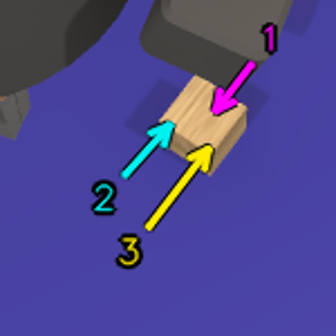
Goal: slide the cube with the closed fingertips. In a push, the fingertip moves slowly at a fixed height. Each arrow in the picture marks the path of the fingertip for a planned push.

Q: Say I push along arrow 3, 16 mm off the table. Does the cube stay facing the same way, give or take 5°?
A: No.

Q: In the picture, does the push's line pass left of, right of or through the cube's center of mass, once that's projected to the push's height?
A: Right of it

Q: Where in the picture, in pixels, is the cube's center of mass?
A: [203, 125]

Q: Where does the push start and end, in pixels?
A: From [148, 226] to [208, 149]
